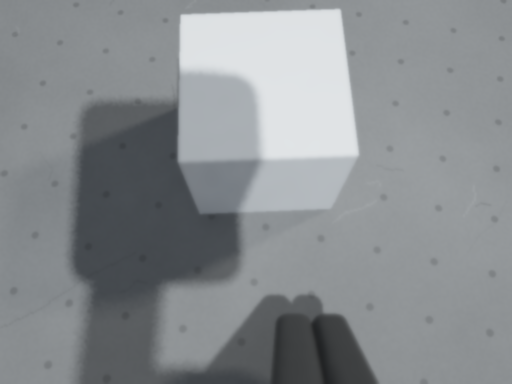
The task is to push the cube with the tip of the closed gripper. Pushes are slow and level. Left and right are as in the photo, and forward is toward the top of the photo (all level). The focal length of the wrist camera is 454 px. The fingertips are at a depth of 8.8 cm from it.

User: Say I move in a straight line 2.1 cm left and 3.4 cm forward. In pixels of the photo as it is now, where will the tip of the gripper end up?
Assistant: [208, 182]

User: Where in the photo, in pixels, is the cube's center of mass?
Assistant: [263, 121]

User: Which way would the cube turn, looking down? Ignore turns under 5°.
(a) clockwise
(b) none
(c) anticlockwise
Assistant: a

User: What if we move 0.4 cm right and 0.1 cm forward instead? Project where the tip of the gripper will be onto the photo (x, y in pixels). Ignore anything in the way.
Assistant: [330, 339]
